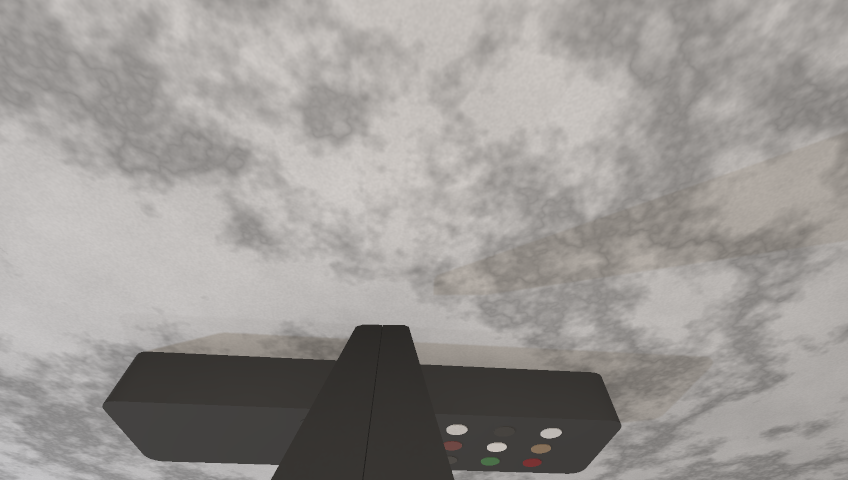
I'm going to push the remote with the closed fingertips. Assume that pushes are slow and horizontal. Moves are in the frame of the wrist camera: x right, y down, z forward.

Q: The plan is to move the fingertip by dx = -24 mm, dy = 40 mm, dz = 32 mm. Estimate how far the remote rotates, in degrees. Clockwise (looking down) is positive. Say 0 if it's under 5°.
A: -17

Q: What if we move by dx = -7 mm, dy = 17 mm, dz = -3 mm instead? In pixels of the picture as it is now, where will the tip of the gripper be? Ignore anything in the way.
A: (354, 397)

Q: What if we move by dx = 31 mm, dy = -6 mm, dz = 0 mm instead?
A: (496, 309)
